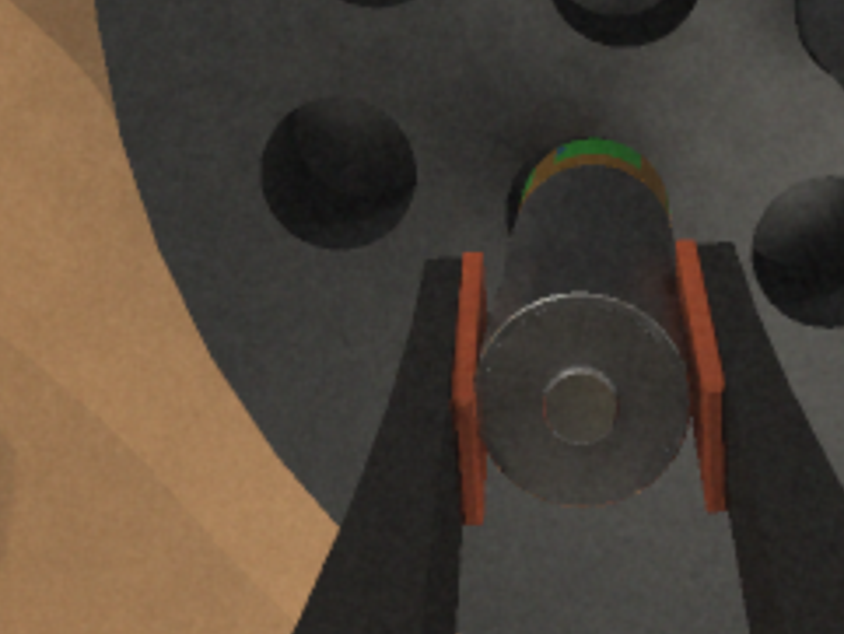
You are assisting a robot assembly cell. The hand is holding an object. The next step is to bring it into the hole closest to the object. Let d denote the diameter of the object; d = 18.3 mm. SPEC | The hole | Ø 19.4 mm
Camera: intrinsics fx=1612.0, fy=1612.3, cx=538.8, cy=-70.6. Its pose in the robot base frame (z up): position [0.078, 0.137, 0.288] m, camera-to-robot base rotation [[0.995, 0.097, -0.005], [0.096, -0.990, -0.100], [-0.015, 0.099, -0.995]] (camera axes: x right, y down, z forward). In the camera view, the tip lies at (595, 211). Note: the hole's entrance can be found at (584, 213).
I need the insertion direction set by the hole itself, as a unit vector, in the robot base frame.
[0.00, 0.00, -1.00]
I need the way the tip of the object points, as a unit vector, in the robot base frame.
[0.04, -0.03, -1.00]
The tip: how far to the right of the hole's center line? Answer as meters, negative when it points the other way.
0.001
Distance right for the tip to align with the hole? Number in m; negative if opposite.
-0.001
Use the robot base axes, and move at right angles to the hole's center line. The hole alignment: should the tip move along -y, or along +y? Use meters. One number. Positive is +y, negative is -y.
-0.001
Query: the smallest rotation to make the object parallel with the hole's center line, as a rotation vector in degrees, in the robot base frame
[1, 2, 0]
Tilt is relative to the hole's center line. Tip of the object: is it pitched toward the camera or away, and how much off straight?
Away, 2°
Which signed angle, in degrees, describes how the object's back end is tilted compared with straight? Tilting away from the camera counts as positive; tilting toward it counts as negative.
-2°
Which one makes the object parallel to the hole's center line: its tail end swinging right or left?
right
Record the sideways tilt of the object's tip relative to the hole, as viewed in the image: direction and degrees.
Right, 2°
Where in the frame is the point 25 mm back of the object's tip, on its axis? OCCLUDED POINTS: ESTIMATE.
(591, 268)
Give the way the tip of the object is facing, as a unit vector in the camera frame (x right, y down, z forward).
[0.05, -0.07, 1.00]
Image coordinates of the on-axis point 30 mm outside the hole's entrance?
(587, 291)
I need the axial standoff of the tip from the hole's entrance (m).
0.001 m
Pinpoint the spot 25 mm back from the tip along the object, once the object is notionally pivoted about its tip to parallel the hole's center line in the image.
(599, 274)
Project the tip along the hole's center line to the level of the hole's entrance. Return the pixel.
(595, 210)
